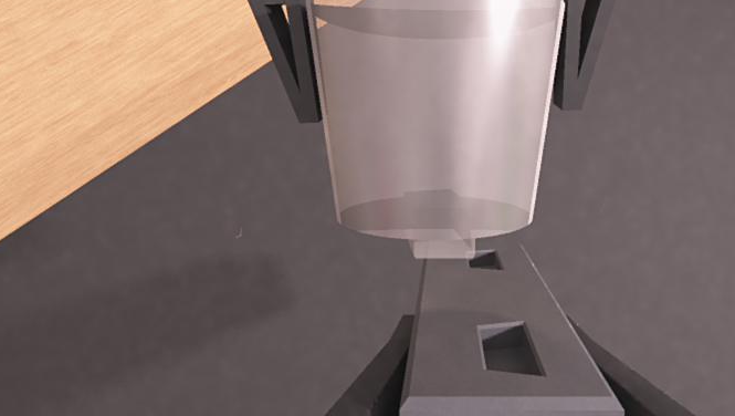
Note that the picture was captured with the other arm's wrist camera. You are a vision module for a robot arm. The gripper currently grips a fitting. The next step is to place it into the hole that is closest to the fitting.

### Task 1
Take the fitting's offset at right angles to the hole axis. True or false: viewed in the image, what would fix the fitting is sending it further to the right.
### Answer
True
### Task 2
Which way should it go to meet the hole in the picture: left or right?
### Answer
Right
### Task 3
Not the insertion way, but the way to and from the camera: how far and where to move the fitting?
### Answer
10.0 mm farther from the camera
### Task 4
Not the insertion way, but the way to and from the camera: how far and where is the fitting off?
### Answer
10.0 mm too close to the camera
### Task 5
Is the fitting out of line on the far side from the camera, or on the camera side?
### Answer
On the camera side, 10.0 mm.
